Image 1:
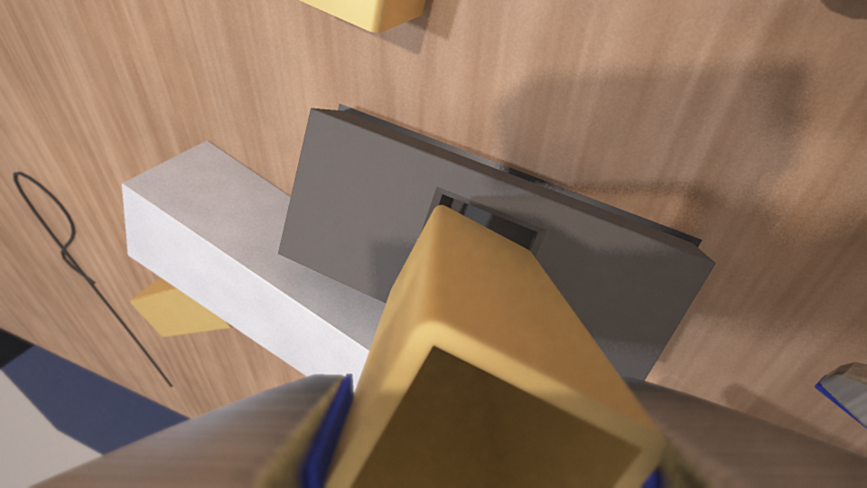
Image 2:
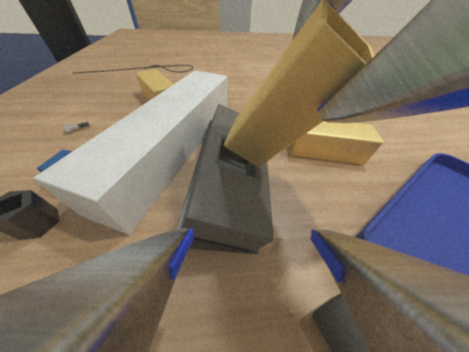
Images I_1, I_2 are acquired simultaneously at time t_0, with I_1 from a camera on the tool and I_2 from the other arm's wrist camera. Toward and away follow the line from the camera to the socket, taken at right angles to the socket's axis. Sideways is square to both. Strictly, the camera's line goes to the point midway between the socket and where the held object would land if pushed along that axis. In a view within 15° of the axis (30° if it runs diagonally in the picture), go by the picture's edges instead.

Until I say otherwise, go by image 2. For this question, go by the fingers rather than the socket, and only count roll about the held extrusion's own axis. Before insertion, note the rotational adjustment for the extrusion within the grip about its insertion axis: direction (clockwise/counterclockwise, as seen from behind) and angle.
Counterclockwise, 29°
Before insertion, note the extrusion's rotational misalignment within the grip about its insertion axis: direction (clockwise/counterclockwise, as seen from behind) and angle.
Clockwise, 29°
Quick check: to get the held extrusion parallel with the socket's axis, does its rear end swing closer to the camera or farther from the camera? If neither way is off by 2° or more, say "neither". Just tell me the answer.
farther
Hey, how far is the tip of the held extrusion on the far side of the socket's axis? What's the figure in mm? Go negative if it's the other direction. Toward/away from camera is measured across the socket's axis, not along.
-0.1
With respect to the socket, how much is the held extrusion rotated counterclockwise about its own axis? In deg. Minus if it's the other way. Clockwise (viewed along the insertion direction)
-8
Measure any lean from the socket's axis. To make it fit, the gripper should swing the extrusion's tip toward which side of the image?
Right
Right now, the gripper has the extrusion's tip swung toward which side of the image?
Left
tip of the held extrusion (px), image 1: (460, 275)
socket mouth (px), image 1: (470, 259)
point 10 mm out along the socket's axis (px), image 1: (463, 269)
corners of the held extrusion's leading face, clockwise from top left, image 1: (437, 202), (535, 253), (481, 342), (387, 295)
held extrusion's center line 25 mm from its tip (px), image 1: (463, 311)
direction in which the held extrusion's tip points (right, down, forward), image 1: [0.04, -0.24, 0.97]
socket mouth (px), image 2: (239, 155)
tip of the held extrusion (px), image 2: (248, 141)
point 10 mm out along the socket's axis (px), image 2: (245, 146)
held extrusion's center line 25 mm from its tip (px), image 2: (269, 119)
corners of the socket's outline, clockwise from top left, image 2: (223, 136), (256, 149), (257, 176), (218, 162)
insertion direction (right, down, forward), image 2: [-0.40, 0.59, 0.70]
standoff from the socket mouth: 14.6 mm
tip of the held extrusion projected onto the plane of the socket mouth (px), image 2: (239, 155)
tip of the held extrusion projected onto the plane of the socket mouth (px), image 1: (470, 260)
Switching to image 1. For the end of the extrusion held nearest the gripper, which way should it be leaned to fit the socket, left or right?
left
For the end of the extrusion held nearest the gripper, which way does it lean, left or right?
right
